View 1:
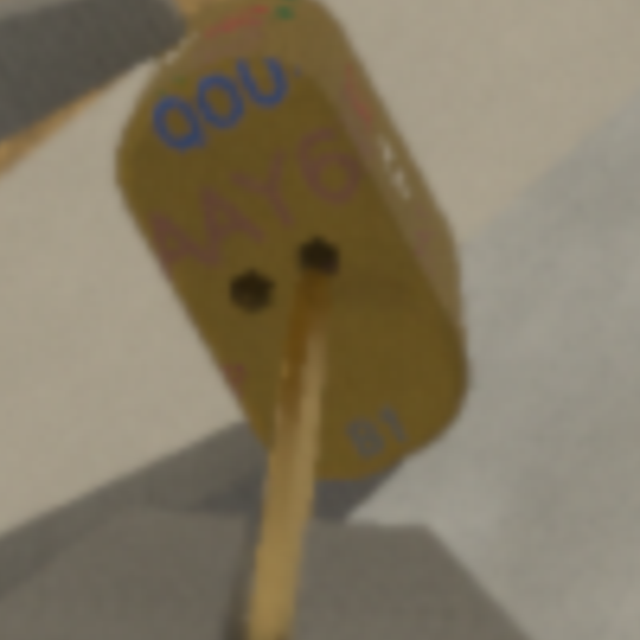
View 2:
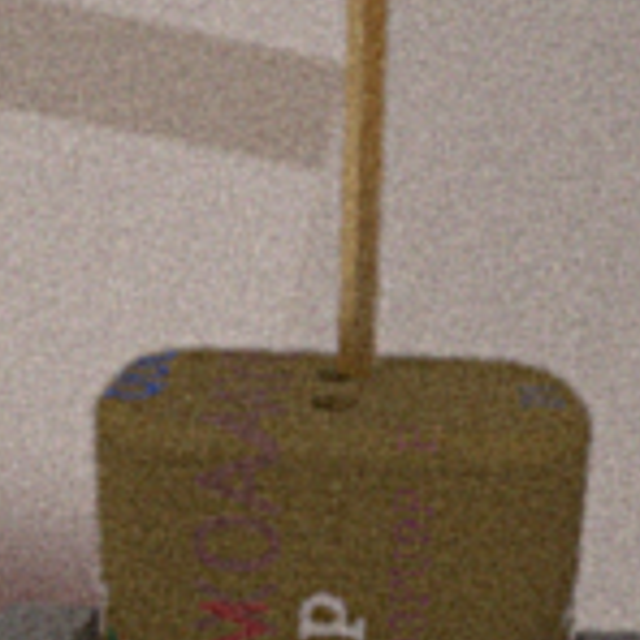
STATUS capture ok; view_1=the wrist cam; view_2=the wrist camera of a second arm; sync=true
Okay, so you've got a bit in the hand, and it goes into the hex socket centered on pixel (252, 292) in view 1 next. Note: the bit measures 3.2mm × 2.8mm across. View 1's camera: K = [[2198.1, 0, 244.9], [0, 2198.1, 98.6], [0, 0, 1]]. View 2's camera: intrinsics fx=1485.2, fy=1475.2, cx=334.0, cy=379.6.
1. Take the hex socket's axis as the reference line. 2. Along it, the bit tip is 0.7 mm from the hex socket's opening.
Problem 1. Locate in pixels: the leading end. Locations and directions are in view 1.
[311, 284]
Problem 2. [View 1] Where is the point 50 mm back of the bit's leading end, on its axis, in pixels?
[281, 554]
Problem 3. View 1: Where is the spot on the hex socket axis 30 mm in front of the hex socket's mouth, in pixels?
[225, 433]
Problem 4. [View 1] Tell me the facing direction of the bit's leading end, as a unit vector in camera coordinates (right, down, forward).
[0.06, -0.24, 0.97]
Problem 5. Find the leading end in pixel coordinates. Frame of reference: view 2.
[356, 373]
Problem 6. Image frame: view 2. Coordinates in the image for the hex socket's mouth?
[334, 403]
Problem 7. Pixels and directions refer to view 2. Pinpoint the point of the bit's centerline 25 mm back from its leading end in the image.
[367, 41]
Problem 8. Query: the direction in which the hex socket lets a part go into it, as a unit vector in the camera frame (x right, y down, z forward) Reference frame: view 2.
[-0.03, 0.94, 0.35]
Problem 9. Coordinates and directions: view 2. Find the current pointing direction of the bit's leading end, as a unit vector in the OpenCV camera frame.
[-0.03, 0.94, 0.35]
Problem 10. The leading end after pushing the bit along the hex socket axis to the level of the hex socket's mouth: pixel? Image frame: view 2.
[356, 382]
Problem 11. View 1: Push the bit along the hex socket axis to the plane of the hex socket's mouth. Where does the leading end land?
[312, 281]
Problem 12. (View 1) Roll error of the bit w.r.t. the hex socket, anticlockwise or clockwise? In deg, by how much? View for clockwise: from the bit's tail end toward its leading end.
Unclear from this view: probably between 21 degrees clockwise and 13 degrees anticlockwise. I'd look again from closer, or from another side.
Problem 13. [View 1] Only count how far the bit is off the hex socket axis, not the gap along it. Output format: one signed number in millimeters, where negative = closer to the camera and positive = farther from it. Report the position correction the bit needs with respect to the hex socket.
1.7
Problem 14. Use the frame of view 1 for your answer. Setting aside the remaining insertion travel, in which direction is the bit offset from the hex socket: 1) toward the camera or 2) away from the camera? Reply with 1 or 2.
1
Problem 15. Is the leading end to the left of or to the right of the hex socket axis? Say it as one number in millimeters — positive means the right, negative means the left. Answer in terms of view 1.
4.7
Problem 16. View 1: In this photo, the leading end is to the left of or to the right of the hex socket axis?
Right
